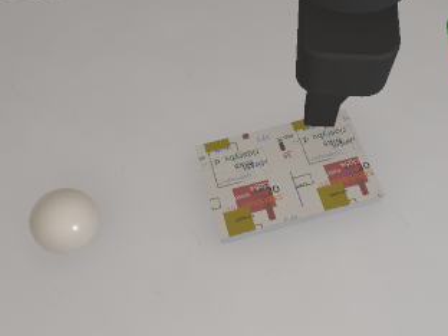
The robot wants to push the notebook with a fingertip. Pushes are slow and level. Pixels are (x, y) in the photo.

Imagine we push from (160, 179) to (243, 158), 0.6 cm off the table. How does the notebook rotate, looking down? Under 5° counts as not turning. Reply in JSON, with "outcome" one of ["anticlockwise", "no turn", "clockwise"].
{"outcome": "clockwise"}

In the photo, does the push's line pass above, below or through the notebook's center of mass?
Above it

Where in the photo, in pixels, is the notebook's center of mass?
(286, 173)
